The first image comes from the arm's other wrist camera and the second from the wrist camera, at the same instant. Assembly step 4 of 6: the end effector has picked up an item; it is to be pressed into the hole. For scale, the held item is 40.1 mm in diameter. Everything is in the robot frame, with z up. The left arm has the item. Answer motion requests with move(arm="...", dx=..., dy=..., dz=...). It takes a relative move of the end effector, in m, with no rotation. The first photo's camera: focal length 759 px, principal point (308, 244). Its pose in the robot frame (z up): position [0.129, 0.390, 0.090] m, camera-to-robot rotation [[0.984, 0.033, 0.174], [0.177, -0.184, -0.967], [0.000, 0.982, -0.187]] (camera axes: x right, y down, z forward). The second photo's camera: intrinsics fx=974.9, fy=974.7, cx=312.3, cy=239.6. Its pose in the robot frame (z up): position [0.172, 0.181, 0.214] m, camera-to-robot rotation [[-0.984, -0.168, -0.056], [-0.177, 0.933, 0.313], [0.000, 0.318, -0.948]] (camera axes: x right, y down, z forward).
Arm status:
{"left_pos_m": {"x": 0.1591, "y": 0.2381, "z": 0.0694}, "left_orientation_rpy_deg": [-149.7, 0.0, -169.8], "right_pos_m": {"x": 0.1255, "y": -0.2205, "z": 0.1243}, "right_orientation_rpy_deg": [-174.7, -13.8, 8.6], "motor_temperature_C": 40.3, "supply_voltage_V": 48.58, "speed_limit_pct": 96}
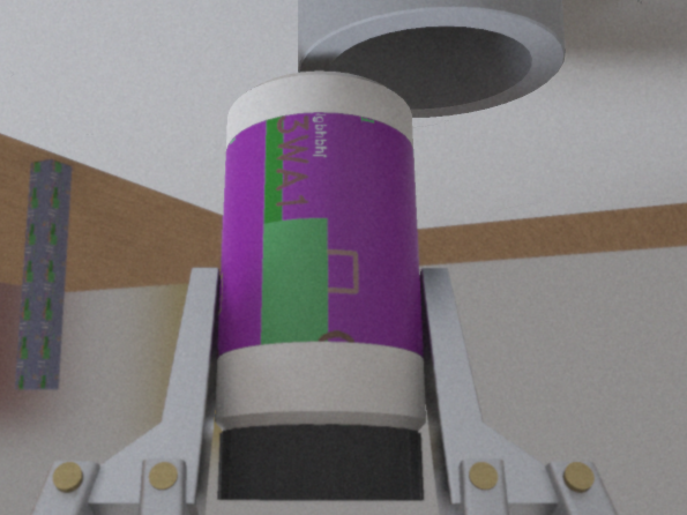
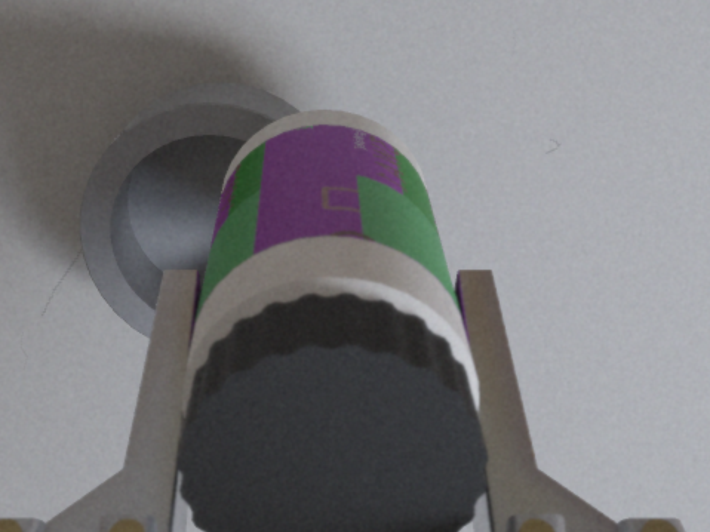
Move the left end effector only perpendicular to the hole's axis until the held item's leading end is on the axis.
move(arm="left", dx=0.0208, dy=0.0125, dz=0.0000)
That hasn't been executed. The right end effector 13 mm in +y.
move(arm="right", dx=0.0000, dy=0.0130, dz=0.0000)
